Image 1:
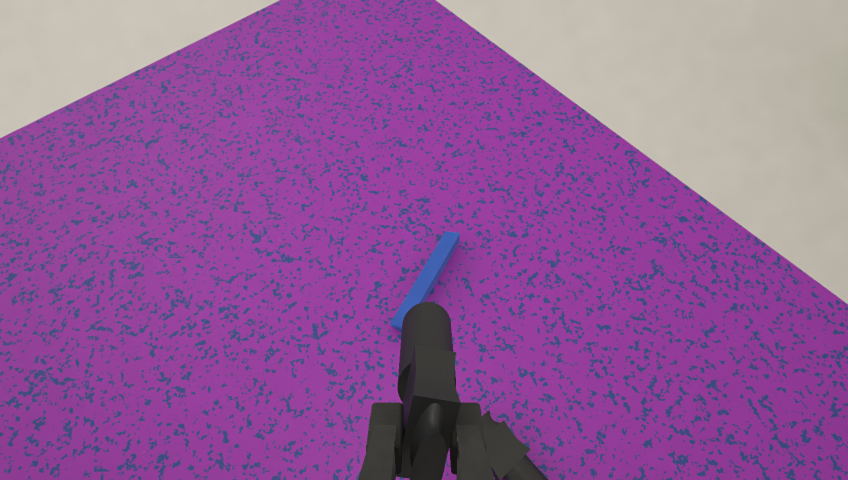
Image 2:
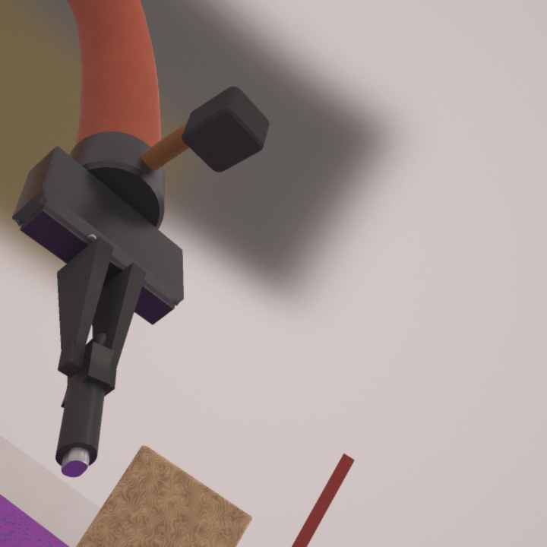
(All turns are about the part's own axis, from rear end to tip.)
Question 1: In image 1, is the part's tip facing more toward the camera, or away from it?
Away
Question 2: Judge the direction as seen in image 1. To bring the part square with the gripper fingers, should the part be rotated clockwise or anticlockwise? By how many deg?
Anticlockwise, 11°
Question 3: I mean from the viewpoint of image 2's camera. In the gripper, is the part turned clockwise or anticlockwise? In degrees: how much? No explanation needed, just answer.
Anticlockwise, 11°
